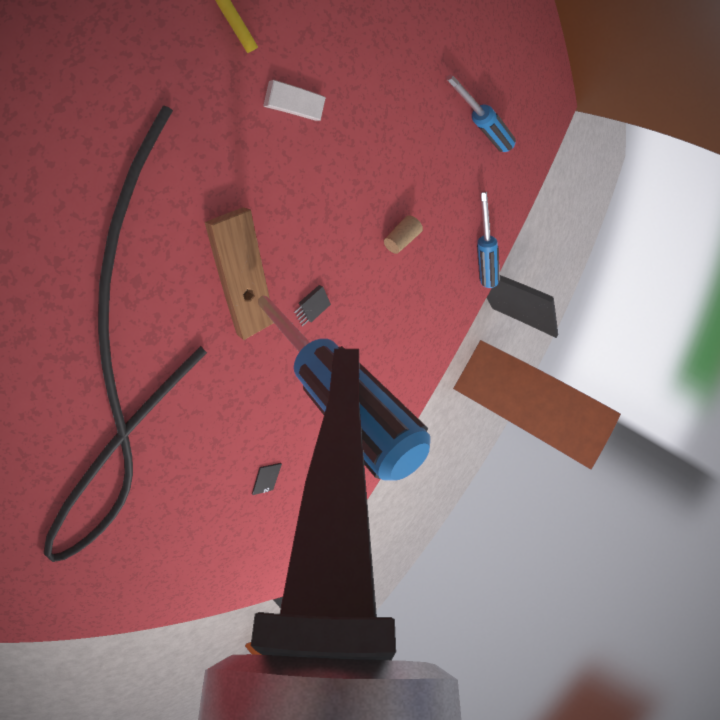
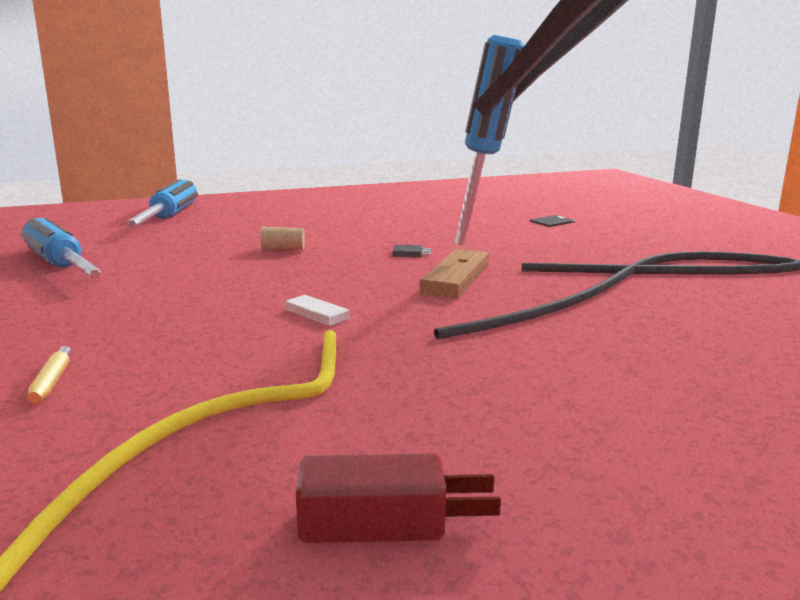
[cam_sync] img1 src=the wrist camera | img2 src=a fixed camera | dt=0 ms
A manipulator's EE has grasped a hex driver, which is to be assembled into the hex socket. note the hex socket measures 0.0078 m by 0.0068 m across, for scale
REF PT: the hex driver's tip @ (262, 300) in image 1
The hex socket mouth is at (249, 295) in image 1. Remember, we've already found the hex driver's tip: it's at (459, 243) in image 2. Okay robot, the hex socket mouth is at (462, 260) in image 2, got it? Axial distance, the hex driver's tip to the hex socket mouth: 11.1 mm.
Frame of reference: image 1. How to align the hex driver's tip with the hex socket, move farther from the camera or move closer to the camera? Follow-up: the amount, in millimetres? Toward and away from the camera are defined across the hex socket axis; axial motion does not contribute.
Closer, 2.4 mm
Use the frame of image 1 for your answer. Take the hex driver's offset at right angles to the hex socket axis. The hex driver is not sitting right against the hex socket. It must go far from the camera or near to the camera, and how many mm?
Near to the camera, by 2.4 mm.
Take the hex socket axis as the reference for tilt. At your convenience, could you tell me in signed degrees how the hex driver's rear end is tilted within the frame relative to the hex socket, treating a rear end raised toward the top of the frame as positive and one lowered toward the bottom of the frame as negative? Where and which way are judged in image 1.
-9°
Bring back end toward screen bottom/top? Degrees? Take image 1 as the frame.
Toward screen top, 9°
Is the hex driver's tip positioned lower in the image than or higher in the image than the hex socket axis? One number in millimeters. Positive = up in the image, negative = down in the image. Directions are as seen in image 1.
+1.6
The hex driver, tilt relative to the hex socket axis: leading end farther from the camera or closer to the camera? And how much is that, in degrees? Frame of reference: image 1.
Farther, 6 degrees
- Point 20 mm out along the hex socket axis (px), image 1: (266, 306)
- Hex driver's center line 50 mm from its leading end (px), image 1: (300, 342)
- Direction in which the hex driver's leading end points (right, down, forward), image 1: [-0.56, -0.53, 0.64]
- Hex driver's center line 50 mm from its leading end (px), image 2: (476, 171)
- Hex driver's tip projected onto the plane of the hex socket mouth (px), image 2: (459, 259)
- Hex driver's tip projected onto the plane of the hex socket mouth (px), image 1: (253, 294)
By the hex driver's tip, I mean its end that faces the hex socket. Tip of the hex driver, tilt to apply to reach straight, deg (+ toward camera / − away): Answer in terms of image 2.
2°
